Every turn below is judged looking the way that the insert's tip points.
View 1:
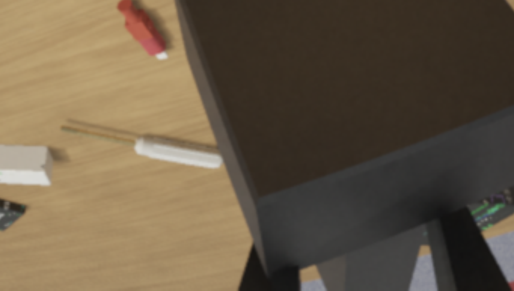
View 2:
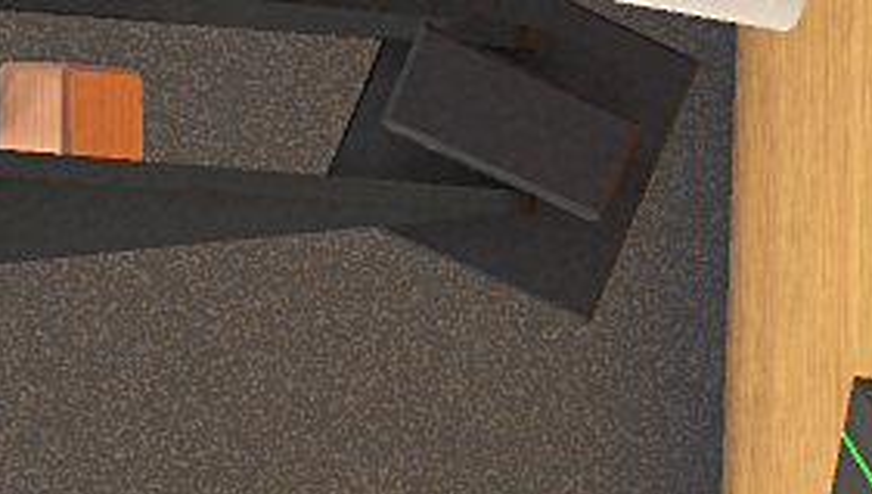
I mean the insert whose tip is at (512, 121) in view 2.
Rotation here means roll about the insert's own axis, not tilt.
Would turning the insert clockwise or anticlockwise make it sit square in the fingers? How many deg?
Clockwise, 20°
